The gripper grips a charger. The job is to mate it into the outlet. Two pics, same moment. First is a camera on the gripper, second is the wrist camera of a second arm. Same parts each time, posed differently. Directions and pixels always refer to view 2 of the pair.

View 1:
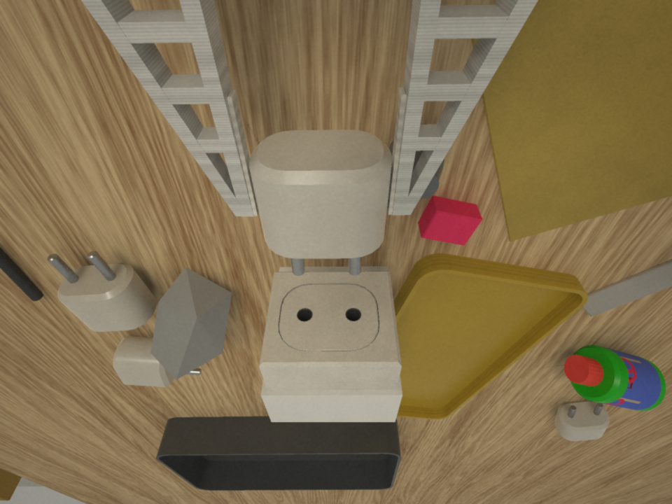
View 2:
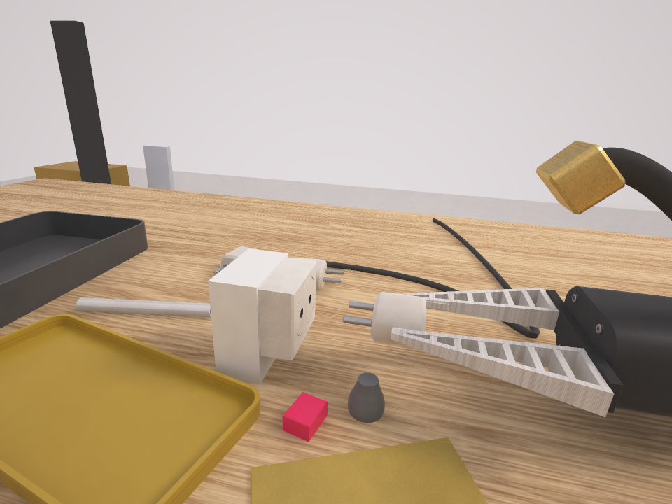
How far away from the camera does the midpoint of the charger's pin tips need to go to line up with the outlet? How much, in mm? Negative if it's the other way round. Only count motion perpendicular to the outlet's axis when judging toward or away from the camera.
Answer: 0.0
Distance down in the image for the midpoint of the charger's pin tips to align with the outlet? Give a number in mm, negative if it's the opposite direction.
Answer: 0.0
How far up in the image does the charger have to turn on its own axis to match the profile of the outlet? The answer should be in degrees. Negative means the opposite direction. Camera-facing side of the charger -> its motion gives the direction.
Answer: 0.0
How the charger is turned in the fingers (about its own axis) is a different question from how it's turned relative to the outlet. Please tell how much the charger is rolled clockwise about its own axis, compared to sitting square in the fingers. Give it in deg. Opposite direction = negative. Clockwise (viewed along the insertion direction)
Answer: 0.0
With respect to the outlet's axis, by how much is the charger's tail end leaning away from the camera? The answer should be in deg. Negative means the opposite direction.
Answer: 0.0
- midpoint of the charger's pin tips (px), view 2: [346, 311]
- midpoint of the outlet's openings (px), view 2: [306, 305]
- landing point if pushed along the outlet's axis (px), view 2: [306, 305]
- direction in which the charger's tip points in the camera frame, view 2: [-0.98, -0.11, 0.18]

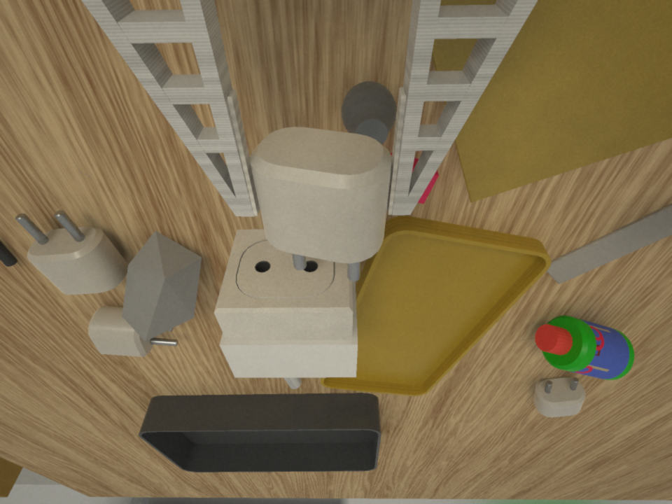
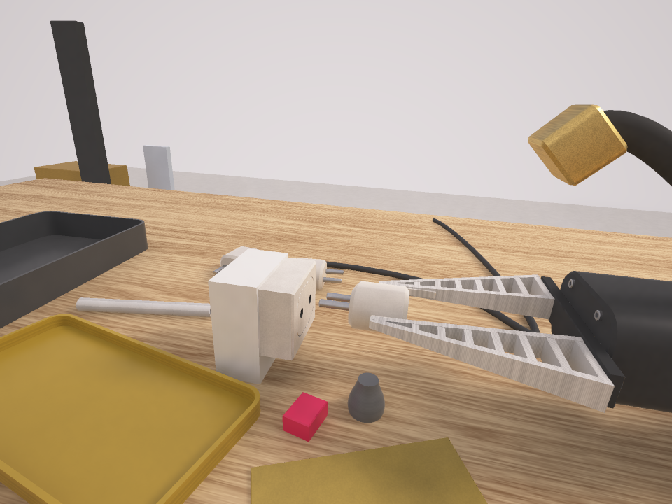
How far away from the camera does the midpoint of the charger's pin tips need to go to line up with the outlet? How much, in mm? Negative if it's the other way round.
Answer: 22.3
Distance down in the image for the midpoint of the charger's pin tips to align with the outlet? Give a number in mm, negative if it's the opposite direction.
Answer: 5.3
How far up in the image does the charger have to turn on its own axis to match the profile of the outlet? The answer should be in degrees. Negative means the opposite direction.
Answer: -15.2
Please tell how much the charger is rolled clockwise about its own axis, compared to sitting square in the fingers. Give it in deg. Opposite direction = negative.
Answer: 15.2
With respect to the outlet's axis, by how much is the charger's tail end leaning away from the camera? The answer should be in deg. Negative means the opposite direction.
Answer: 0.0
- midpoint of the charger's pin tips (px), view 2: [323, 299]
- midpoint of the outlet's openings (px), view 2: [306, 305]
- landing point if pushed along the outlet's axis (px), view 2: [298, 295]
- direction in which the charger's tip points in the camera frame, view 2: [-0.98, -0.11, 0.18]

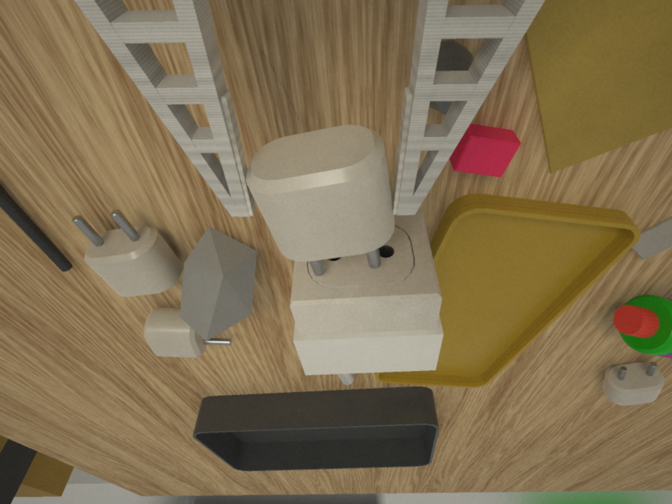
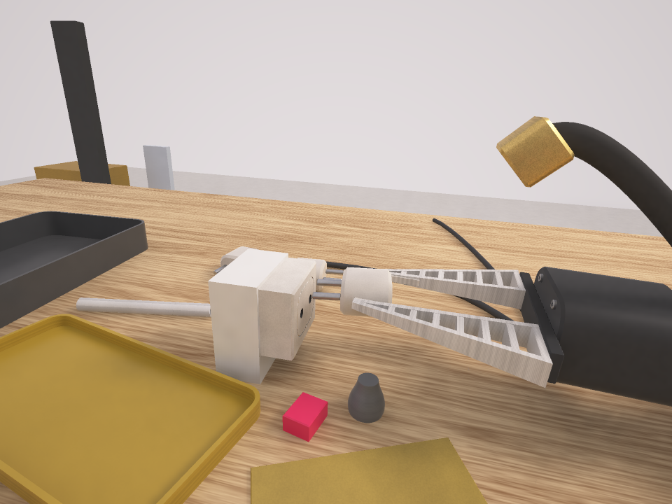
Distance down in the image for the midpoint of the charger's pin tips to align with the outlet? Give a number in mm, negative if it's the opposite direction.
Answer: 11.4
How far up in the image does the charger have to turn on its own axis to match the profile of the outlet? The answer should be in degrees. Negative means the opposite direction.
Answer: 0.0
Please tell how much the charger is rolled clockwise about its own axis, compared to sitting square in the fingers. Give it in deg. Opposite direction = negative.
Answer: -0.2
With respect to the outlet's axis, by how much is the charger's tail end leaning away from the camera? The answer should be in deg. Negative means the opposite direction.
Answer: 5.4
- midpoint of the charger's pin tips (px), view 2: [314, 288]
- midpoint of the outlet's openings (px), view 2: [306, 305]
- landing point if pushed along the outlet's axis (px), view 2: [308, 287]
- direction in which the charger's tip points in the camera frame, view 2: [-1.00, -0.05, 0.08]

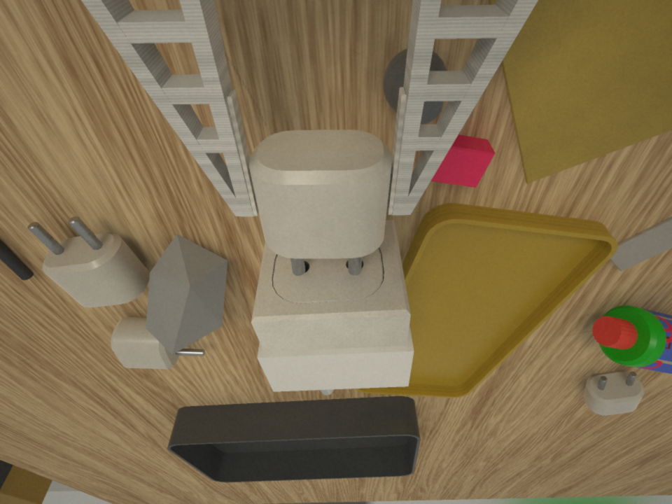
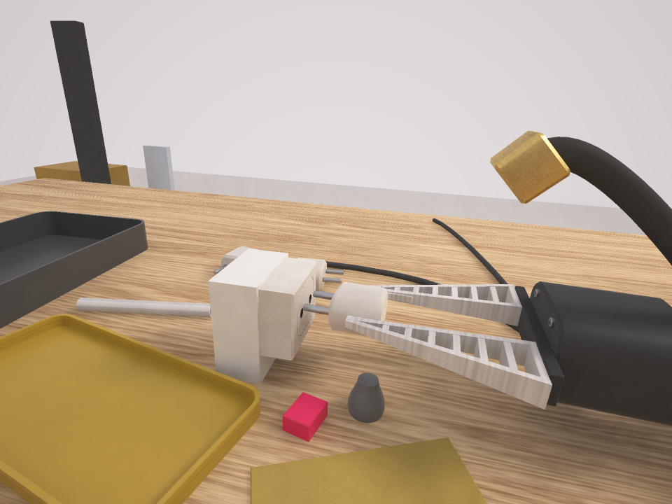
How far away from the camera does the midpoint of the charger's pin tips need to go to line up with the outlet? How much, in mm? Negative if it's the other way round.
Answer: 2.0
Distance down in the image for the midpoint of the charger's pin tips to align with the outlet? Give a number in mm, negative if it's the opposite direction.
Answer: 3.8
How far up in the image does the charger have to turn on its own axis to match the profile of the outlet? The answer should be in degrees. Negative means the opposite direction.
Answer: -0.7
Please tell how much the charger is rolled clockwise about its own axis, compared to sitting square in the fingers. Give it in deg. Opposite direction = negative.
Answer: 0.0
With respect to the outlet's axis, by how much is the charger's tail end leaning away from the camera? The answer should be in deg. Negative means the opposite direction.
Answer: -2.8
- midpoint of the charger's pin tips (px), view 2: [309, 300]
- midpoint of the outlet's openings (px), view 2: [306, 305]
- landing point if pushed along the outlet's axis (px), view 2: [306, 299]
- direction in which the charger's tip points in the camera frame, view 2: [-0.96, -0.13, 0.23]

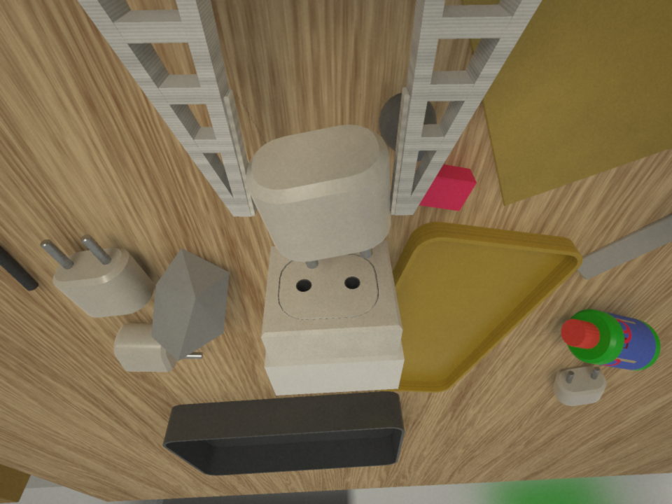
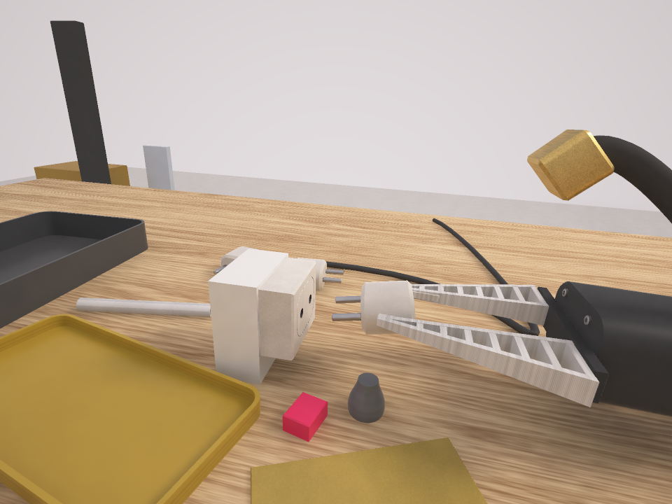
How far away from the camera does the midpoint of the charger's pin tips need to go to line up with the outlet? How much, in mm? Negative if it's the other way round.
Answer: 6.0
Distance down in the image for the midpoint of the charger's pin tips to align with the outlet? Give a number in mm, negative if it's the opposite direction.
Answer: 0.7
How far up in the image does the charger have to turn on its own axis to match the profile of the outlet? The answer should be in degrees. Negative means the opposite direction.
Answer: 4.8
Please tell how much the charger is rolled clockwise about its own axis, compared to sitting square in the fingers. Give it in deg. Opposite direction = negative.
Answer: -7.9
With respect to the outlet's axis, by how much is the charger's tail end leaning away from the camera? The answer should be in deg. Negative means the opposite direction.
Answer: 1.5
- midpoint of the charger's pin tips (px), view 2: [333, 308]
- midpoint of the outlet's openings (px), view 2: [306, 305]
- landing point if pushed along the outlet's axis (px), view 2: [303, 304]
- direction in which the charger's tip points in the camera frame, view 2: [-0.99, 0.05, 0.13]

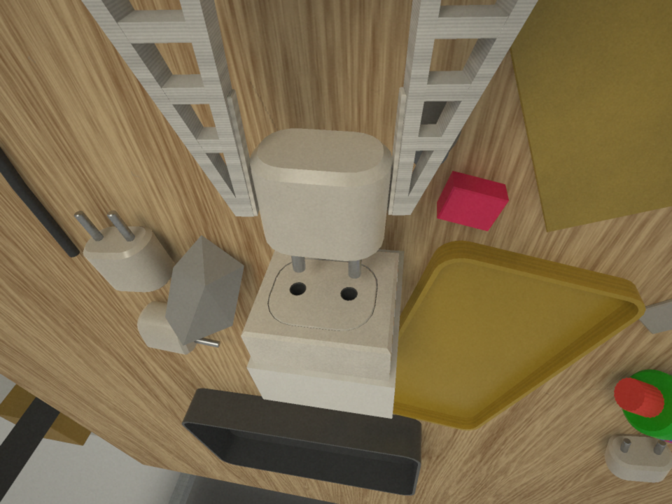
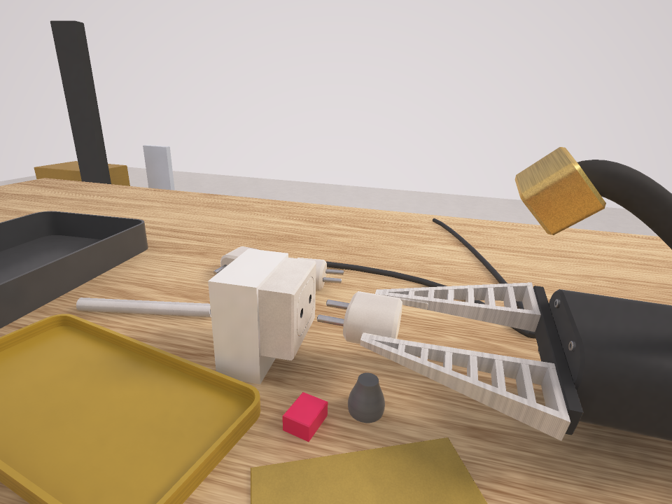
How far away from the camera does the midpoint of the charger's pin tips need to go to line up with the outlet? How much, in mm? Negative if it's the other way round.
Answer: 2.1
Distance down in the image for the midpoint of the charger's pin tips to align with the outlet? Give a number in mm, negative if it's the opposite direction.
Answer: -1.2
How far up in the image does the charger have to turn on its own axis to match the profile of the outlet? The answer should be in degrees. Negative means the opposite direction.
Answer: 1.5
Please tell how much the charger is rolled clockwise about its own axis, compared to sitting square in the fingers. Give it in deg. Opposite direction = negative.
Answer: 8.2
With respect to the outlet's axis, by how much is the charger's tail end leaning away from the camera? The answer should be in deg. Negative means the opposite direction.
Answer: -2.6
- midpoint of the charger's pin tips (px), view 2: [322, 310]
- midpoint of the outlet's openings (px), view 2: [306, 305]
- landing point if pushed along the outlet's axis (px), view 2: [305, 307]
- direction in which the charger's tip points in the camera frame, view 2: [-0.96, -0.14, 0.23]
